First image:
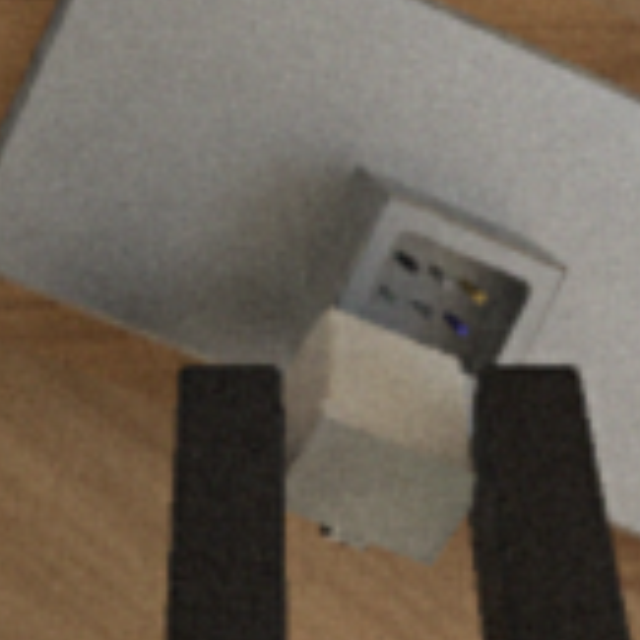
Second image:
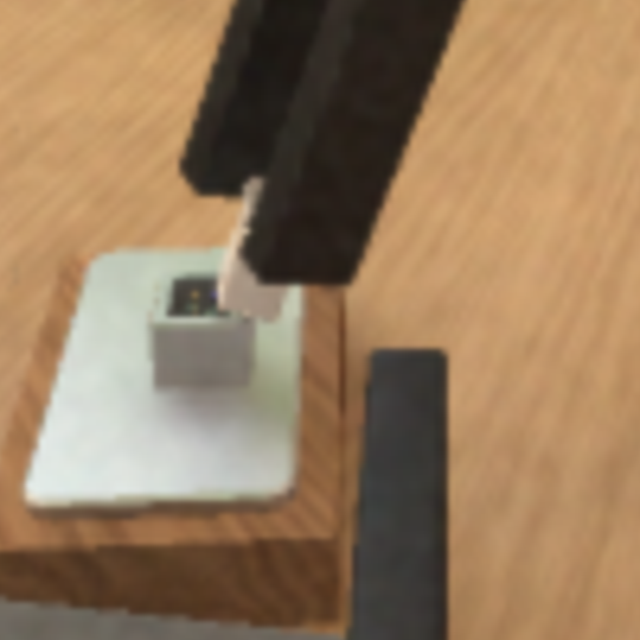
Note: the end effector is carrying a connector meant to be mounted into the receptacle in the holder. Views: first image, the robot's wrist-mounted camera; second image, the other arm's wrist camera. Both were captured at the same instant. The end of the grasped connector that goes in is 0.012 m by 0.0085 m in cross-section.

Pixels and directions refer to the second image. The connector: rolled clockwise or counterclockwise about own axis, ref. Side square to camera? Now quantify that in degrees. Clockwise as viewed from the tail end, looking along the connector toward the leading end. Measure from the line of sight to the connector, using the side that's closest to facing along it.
Unclear from this view: probably between 19 degrees clockwise and 16 degrees counterclockwise. A closer look or another angle would help.

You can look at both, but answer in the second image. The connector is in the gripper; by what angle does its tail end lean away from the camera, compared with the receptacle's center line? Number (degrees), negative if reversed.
-4

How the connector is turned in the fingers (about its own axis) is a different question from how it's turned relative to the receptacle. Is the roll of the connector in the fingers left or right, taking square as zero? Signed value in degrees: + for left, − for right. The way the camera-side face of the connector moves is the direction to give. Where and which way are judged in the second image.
26

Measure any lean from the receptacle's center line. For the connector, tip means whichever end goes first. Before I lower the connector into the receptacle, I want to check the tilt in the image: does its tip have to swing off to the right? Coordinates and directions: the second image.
Yes

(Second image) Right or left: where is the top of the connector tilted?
right

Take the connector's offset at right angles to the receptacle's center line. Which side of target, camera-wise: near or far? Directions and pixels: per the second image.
Near.

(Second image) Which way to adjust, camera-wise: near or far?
Far.

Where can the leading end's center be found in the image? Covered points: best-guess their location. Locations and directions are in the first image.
(370, 371)

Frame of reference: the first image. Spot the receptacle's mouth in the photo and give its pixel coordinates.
(444, 305)

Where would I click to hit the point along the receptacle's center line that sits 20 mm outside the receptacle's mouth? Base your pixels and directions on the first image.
(519, 379)

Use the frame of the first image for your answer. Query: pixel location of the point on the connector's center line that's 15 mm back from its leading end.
(378, 490)

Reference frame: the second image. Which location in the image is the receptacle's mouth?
(201, 295)

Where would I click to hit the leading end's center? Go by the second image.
(247, 295)

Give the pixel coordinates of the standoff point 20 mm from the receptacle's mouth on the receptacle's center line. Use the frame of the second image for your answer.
(190, 166)

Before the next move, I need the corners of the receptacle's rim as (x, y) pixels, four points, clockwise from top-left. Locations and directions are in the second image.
(173, 277), (235, 275), (230, 315), (165, 317)

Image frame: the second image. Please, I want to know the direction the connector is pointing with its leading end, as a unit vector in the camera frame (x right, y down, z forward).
[-0.35, 0.83, 0.42]

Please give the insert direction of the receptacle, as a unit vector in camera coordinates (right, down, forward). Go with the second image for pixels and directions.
[0.01, 0.90, 0.44]

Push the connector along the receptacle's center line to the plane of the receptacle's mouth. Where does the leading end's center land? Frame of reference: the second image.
(248, 306)

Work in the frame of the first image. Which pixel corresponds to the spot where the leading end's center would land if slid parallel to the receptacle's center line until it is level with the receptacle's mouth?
(365, 365)

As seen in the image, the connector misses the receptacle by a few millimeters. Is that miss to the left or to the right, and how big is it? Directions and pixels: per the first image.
To the left, 6 mm
